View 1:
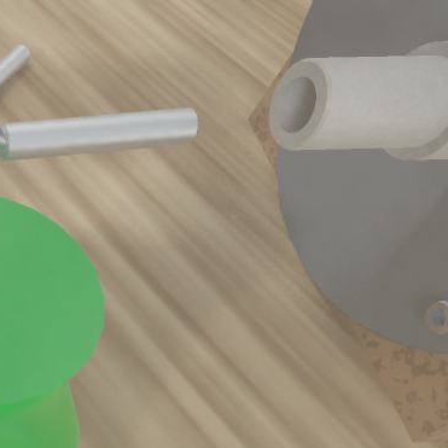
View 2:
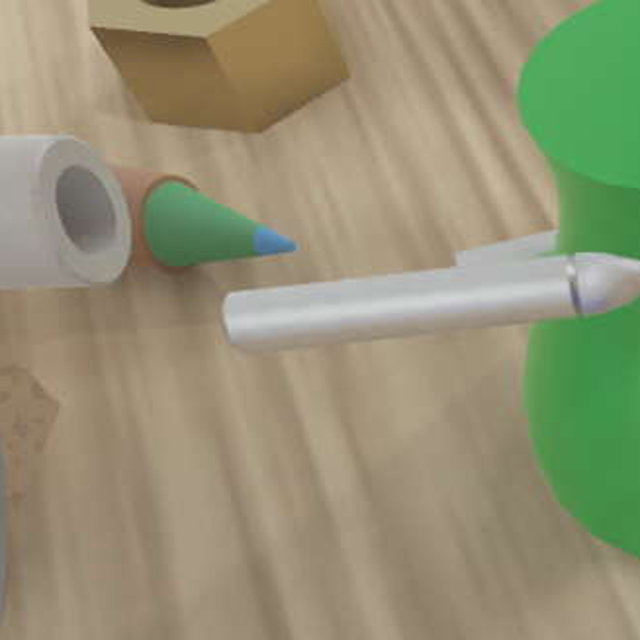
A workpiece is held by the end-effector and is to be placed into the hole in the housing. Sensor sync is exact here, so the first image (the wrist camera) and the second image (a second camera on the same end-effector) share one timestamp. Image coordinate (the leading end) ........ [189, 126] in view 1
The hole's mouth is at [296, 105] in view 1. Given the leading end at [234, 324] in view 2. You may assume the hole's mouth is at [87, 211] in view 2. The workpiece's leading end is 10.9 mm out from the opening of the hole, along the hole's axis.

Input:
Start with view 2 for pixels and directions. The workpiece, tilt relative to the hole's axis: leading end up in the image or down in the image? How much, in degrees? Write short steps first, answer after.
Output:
Leading end at [234, 324]
30 mm back along its center line: [535, 290]
If it were straight, that would be at [534, 315]
The difference has a component of 24.3 px up in the image
At about 10.21 px/mm, that's 24.3 / 10.21 = 2.4 mm
Its rear end leans asin(2.4 / 30) = 5° that way, so its leading end points down in the image
Answer: 5° down
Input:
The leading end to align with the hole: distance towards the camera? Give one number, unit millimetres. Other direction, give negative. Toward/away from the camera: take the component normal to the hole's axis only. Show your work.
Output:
View 2: leading end at [234, 324], hole at [87, 211]
View 1: leading end at [189, 126], hole at [296, 105]
Let g be the gap along the axis, d the offset away from view 2's camera, and s the offset downward in view 2
s ≈ 11.0 mm
In view 2 it looks 9.9 mm out along the axis: 0.85 g + 0.53 d - 0.03 s = 9.9
In view 1 it looks 3.1 mm across the axis (down is positive): 0.99 d + 0.11 s = 3.1
Solving: g = 10.8 mm, d = 1.9 mm
Answer: +1.9
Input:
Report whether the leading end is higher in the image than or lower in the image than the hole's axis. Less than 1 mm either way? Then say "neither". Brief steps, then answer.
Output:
Leading end at [234, 324], hole at [87, 211]
Gap along the axis ≈ 10.9 mm
Pushed straight in, it lands at [124, 328]
Its miss has a component of 119.0 px down in the image
Scale that way ≈ 10.82 px/mm
Offset = 119.0 / 10.82 = 11.0 mm
Answer: Lower
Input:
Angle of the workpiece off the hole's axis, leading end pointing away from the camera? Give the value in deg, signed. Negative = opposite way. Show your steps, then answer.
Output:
If it were straight, the workpiece would be seen about 62° from end-on
It's seen about 66° from end-on
Its rear end leans 66 - 62 = 4° farther from the camera, so its leading end points closer to the camera
Answer: -4
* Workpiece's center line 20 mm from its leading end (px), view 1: [80, 135]
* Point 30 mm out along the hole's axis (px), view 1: [110, 109]
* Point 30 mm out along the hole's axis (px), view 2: [402, 202]
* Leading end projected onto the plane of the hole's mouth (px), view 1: [250, 124]
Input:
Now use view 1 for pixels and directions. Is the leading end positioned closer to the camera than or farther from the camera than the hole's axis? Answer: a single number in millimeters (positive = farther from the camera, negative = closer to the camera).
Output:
+10.8
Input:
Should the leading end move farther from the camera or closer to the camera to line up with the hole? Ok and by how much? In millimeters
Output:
10.8 mm closer
